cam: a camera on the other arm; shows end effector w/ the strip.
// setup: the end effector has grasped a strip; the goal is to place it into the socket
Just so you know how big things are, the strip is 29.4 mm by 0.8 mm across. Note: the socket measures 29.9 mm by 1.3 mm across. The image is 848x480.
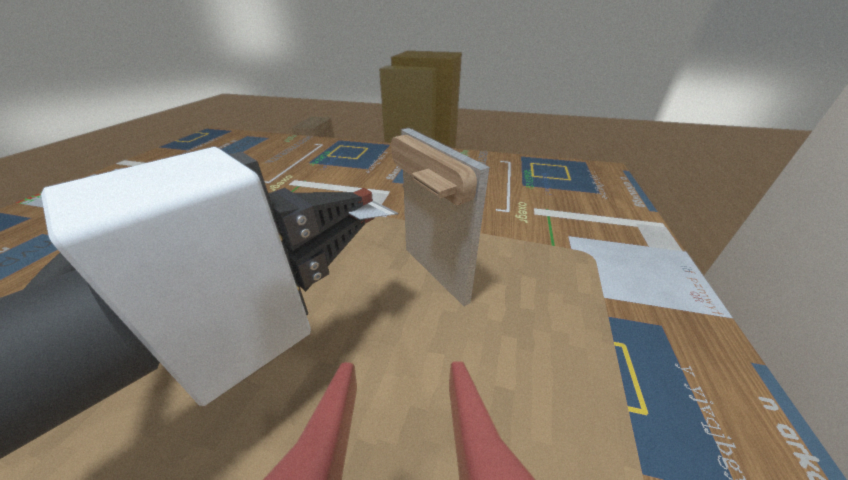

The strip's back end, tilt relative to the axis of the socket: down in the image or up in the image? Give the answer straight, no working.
up
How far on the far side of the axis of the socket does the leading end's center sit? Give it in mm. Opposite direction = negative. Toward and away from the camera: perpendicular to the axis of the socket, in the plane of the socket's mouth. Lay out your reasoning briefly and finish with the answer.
Leading end at (382, 205), socket at (425, 185)
Gap along the axis ≈ 27.0 mm
Pushed straight in, it lands at (414, 195)
Its miss has a component of 13.2 px away from the camera
Scale that way ≈ 0.68 px/mm
Offset = 13.2 / 0.68 = 19.4 mm
Answer: 19.4
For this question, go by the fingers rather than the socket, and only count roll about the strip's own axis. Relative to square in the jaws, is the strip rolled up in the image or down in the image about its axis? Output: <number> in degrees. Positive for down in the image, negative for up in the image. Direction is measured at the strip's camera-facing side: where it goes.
4
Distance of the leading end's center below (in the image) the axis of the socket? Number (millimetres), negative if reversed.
4.6
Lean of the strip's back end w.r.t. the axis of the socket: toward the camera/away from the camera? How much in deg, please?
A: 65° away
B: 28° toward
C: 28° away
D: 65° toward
B
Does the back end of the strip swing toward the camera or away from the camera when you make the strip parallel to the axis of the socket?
away
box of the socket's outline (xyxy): [413, 176, 437, 194]
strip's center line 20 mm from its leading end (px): (362, 207)
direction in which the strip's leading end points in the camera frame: [0.55, -0.16, 0.82]
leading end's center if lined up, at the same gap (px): (391, 195)
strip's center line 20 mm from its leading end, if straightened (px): (356, 214)
